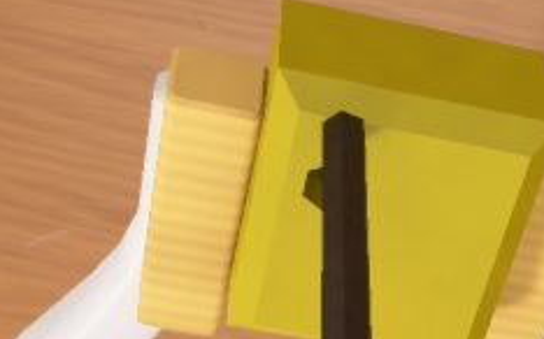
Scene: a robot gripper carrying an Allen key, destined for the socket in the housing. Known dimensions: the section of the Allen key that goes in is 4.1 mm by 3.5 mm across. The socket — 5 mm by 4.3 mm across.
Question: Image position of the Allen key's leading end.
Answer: (343, 129)
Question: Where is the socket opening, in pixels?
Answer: (329, 187)
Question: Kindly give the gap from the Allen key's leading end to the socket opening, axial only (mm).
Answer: 0 mm
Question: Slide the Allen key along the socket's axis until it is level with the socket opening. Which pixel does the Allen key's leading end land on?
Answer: (343, 128)
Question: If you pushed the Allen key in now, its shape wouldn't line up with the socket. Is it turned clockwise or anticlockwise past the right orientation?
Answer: It's turned anticlockwise past it.
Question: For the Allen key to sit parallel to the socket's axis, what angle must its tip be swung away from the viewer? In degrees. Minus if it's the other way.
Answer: +4.4
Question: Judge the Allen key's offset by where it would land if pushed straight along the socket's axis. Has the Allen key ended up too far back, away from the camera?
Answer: No
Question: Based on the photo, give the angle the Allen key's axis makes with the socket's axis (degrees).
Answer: 4.4 degrees
